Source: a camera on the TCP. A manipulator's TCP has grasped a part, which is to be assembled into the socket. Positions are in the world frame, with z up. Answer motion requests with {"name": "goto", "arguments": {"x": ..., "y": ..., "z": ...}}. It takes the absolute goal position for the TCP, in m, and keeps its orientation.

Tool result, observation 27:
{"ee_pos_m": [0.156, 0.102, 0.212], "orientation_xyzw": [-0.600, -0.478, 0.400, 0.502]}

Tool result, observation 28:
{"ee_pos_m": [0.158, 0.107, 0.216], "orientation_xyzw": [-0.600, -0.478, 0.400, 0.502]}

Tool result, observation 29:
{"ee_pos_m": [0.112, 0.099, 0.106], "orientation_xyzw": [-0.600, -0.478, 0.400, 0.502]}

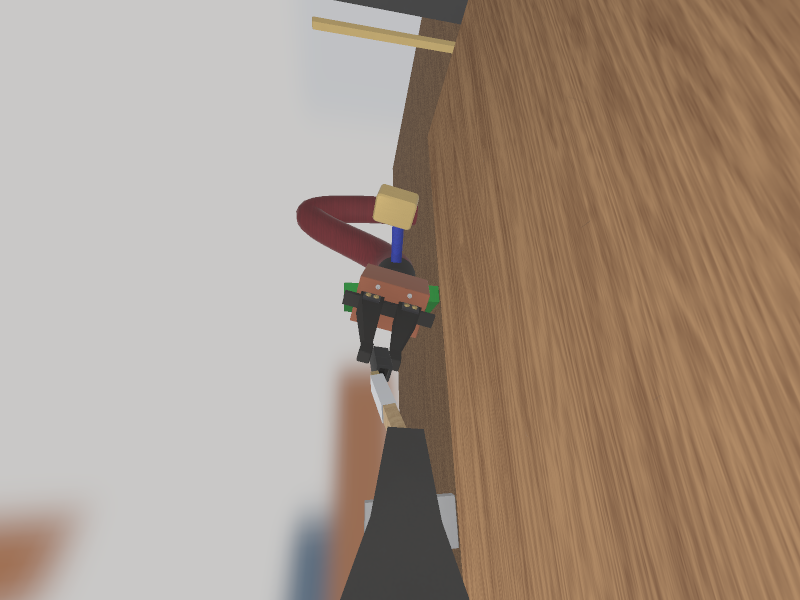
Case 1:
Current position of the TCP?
[0.112, 0.099, 0.106]
